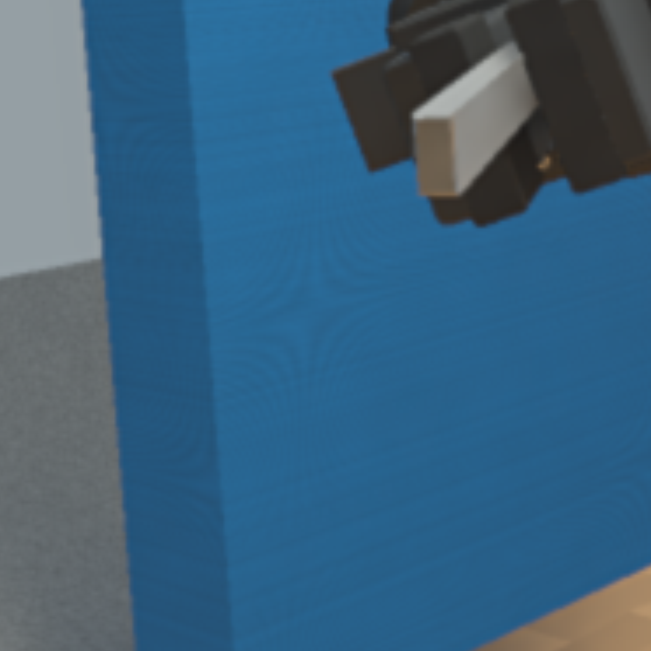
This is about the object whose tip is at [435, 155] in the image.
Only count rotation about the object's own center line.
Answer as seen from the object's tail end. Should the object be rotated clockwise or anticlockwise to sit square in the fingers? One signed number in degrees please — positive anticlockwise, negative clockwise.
-16.9

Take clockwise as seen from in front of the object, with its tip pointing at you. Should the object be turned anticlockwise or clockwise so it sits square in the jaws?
anticlockwise

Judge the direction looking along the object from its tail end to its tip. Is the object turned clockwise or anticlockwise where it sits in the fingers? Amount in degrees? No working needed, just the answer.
16.9° anticlockwise

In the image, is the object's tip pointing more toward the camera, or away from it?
toward
